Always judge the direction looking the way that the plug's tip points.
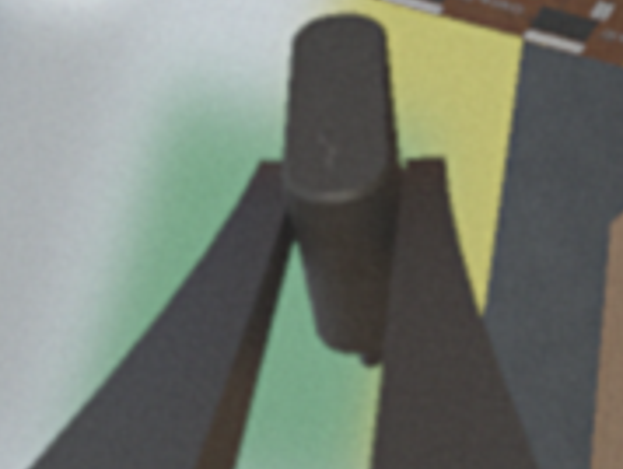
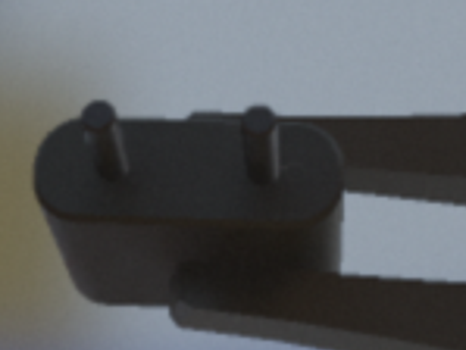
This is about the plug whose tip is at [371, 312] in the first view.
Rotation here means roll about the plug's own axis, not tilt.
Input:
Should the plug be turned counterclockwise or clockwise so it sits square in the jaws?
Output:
clockwise

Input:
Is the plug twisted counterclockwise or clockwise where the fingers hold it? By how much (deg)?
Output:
counterclockwise, 4°
